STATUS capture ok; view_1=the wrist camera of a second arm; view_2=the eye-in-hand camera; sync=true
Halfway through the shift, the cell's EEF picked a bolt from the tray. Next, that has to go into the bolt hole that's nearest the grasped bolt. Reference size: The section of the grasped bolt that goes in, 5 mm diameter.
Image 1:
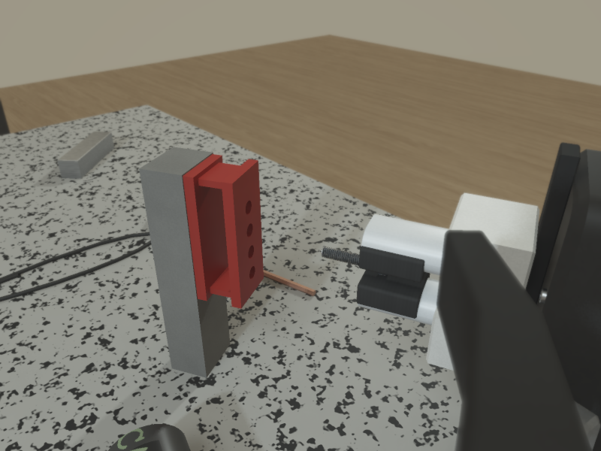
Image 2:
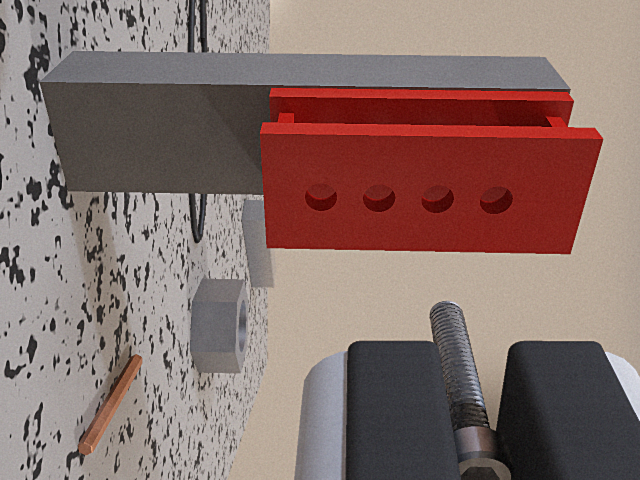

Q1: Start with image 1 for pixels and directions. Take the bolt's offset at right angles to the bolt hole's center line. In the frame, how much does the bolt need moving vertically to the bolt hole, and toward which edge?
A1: 3 mm, toward the top edge

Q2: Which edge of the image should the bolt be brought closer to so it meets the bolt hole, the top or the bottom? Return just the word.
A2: top

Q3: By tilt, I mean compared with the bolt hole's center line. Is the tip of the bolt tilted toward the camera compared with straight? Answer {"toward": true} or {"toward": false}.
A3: {"toward": false}

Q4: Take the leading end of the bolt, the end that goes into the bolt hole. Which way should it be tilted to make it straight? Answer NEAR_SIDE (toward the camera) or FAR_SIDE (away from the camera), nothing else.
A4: NEAR_SIDE

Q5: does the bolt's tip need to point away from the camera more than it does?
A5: no

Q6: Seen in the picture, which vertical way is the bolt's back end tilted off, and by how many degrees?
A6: Down, 3°

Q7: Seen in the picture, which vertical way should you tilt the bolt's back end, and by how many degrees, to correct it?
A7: Up, 3°

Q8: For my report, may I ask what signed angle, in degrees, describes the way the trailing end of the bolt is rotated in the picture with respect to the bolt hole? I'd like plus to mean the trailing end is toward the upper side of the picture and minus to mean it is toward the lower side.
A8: -3°
